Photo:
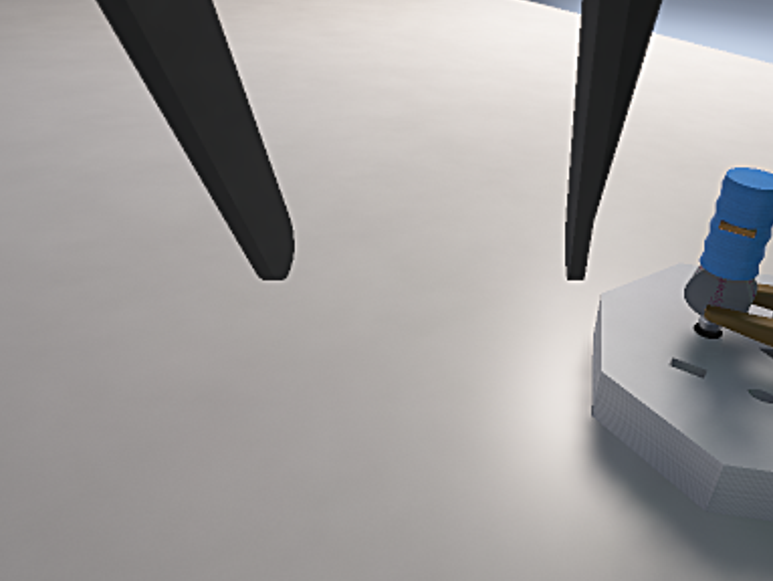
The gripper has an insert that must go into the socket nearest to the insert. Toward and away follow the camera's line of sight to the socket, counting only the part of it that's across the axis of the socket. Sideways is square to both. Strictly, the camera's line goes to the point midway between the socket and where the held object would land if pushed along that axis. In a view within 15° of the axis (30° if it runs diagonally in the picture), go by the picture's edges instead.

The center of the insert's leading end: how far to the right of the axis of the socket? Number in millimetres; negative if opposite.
0.0
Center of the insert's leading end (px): [709, 325]
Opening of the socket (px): [708, 330]
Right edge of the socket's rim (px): [721, 334]
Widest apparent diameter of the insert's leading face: 21 px
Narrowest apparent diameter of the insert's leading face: 11 px
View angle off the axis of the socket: 58 degrees
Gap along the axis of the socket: 2.3 mm
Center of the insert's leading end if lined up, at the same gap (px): [709, 325]
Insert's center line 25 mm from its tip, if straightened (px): [726, 272]
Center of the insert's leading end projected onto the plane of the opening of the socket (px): [708, 330]
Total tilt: 0 degrees
